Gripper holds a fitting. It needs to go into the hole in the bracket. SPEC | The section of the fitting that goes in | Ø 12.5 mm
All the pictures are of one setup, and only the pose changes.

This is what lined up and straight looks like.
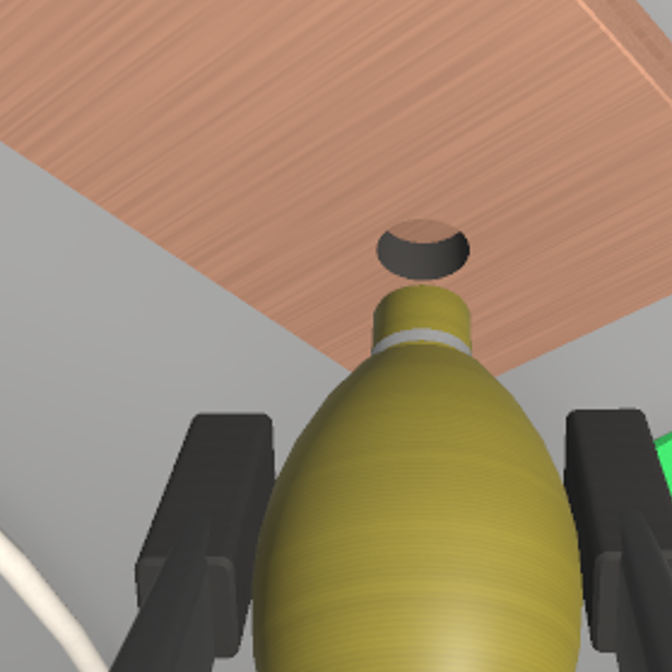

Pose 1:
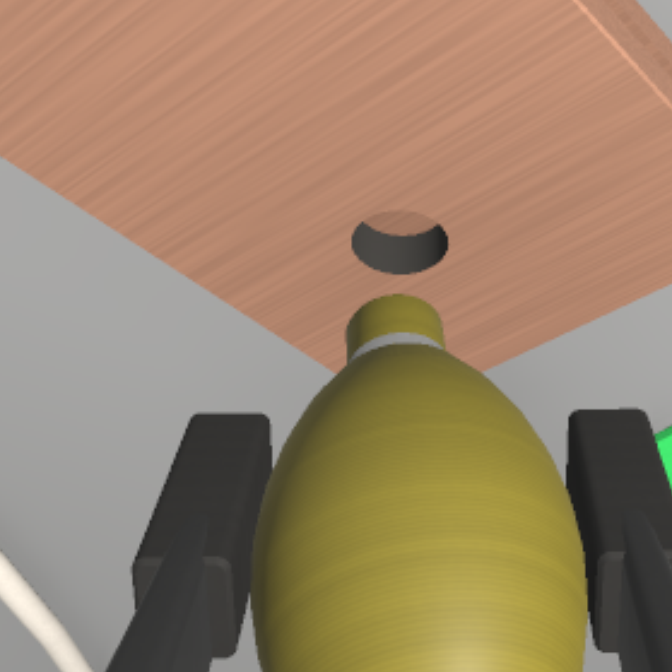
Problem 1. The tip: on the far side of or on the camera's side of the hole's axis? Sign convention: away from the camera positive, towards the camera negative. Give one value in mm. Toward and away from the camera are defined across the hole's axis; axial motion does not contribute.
7.3

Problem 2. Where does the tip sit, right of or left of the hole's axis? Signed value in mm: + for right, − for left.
-0.3

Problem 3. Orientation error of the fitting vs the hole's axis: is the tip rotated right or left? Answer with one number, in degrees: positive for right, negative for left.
-6.2

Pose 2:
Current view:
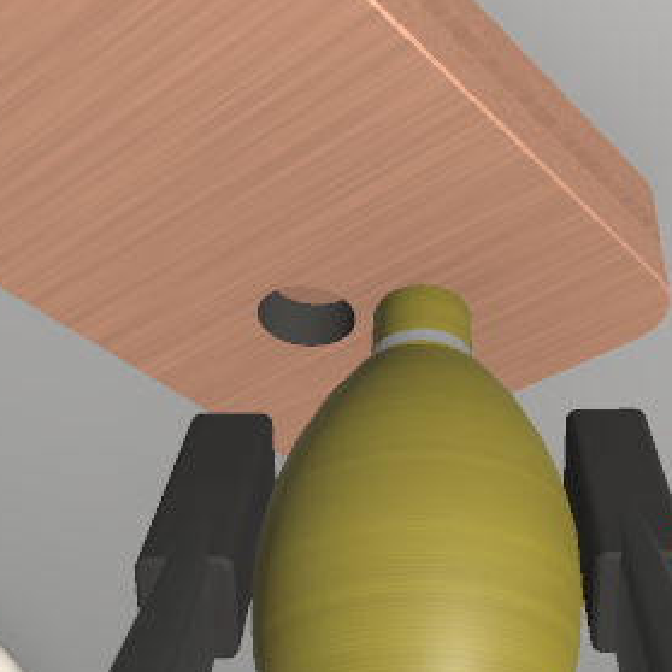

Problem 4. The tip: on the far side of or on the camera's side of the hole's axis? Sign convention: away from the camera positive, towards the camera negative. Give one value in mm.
-3.2

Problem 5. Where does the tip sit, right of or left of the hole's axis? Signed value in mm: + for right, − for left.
14.8

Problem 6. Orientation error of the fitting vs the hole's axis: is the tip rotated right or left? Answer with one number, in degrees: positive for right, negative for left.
-1.8

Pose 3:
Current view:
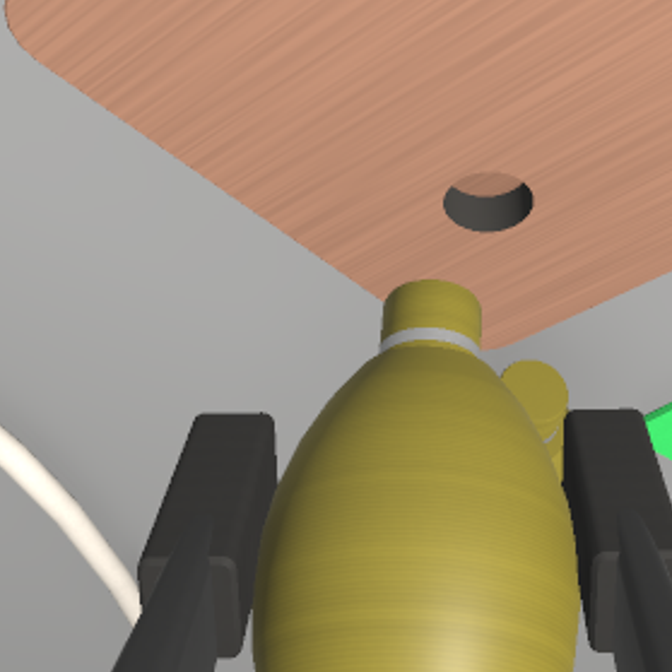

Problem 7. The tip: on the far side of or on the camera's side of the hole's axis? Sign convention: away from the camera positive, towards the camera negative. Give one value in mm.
-0.9

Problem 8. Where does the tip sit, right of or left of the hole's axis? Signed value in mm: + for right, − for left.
-7.8

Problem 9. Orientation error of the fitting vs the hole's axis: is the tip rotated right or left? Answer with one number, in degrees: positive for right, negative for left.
2.6

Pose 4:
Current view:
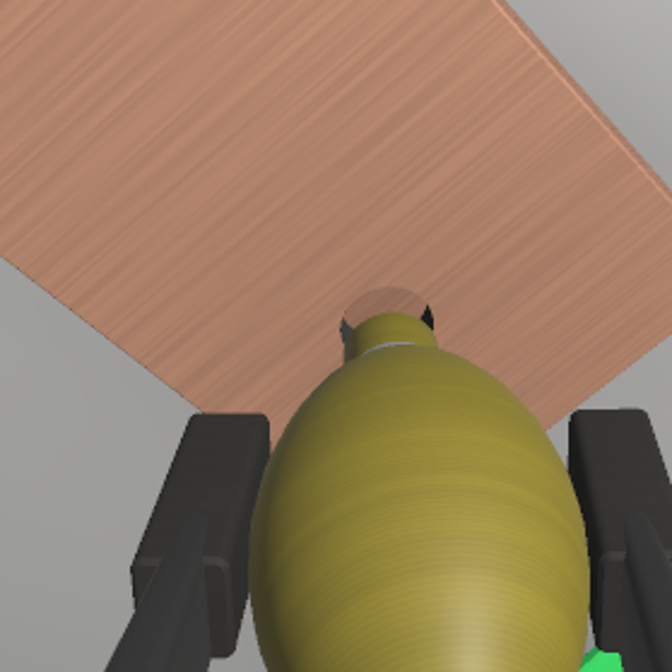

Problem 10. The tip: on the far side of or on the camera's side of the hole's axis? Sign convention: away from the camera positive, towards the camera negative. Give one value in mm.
0.0

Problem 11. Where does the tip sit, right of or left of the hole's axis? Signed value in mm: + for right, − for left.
0.0

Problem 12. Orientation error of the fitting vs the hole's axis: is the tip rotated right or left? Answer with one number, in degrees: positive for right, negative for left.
-0.4

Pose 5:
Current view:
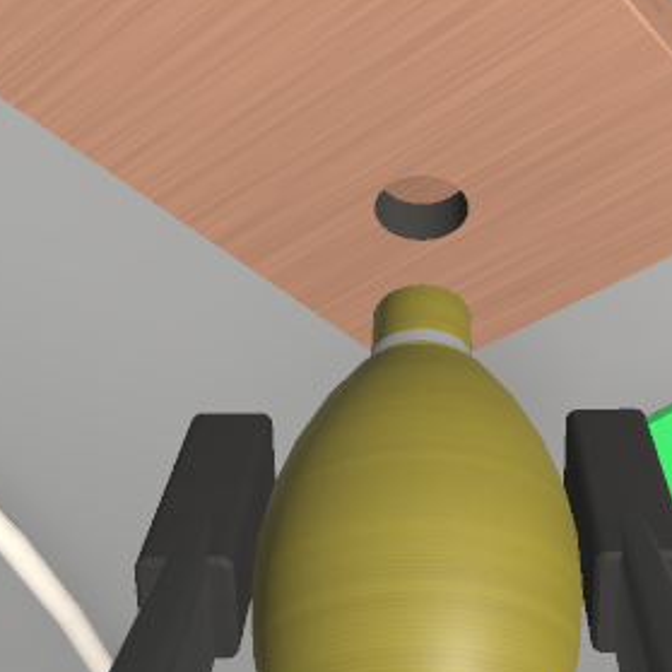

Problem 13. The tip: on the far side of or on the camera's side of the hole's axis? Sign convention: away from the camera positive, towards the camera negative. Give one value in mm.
5.4

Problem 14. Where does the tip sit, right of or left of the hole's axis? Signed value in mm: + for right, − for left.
0.3

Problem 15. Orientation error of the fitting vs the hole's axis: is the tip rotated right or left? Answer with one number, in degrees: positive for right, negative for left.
0.0

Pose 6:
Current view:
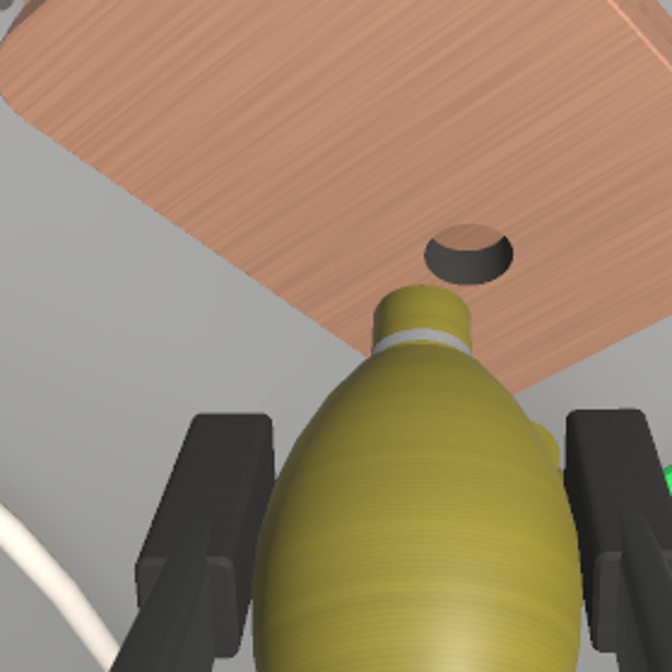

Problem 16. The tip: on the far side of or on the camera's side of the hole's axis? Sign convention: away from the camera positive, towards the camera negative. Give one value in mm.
-4.9

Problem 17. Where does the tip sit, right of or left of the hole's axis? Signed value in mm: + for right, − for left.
-6.4

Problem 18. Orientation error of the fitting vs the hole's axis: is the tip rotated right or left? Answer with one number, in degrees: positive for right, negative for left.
-0.1

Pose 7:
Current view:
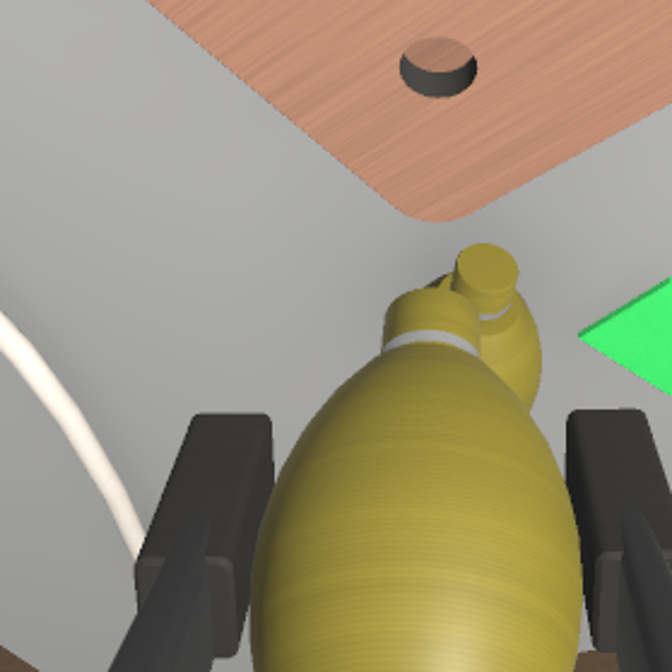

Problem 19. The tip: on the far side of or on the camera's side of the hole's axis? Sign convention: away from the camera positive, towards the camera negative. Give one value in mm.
3.5

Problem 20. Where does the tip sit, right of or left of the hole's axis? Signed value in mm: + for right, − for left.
0.1

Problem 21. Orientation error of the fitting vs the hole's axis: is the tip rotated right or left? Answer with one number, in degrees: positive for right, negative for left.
1.5
